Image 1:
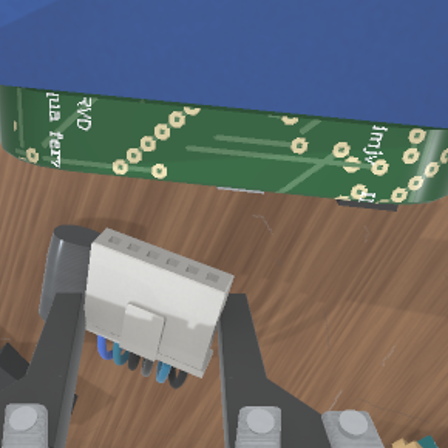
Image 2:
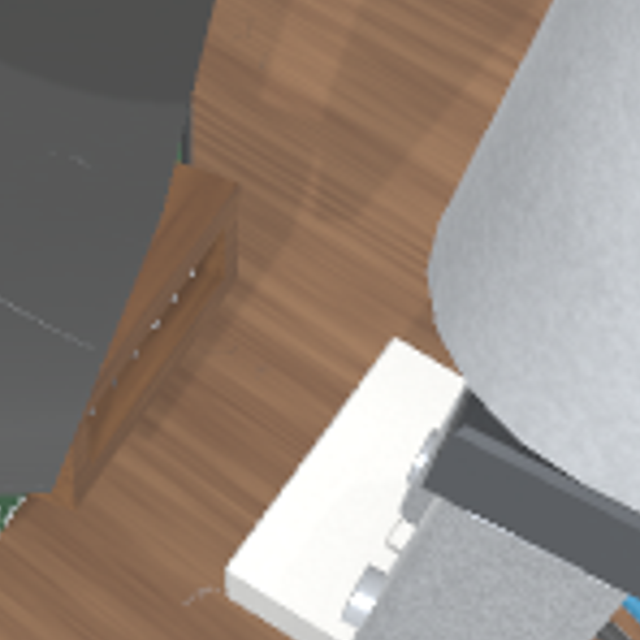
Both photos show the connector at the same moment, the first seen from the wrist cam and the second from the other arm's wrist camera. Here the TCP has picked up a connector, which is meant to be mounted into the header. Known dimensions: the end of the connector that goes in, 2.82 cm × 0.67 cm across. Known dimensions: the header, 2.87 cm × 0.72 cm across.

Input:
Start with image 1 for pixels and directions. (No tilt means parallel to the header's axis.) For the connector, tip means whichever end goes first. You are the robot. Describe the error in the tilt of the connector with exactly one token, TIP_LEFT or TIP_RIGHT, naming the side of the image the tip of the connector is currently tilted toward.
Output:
TIP_RIGHT

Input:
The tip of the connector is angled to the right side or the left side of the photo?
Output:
It is angled to the right side.

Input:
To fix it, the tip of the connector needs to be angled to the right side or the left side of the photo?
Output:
It needs to be angled to the left side.

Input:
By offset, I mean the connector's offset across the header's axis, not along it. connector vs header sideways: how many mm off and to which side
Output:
8.2 mm, left

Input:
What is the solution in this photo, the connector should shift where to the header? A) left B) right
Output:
B

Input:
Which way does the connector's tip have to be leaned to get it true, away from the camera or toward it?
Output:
Away

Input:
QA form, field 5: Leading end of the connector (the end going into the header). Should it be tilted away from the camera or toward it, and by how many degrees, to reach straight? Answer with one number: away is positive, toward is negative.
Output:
9°
